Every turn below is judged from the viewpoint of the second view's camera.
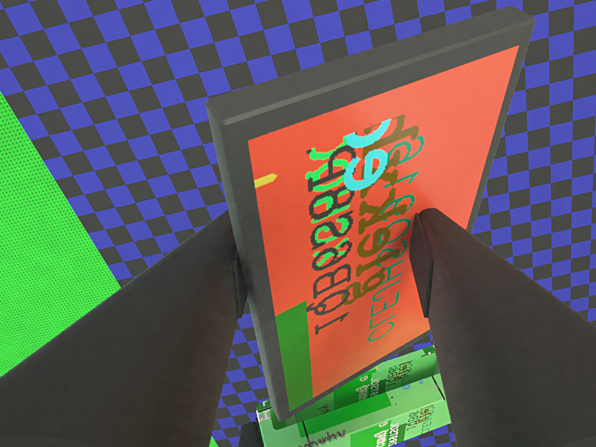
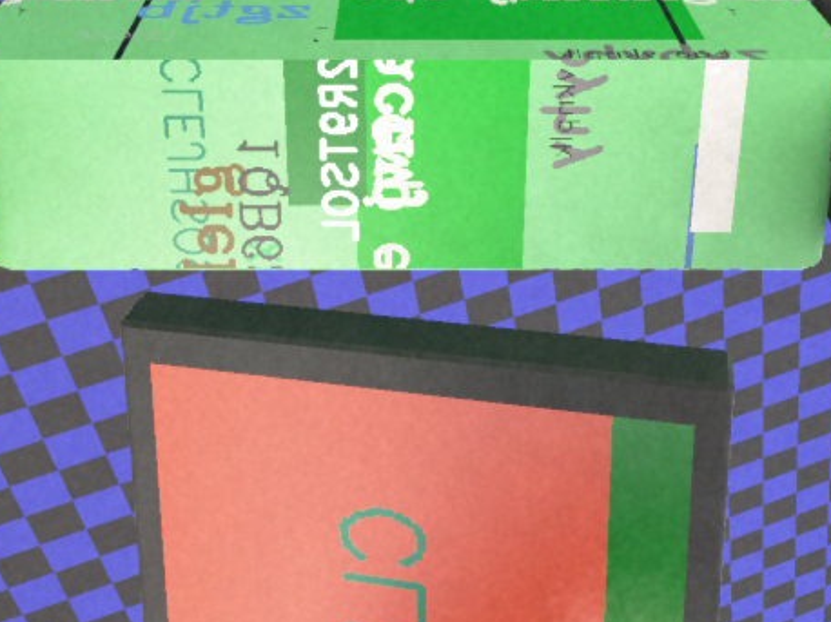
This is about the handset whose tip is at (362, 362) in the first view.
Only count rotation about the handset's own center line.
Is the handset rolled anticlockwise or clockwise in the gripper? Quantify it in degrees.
clockwise, 31°
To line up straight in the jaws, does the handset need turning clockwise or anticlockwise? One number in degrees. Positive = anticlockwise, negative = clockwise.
31
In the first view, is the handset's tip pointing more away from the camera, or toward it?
away
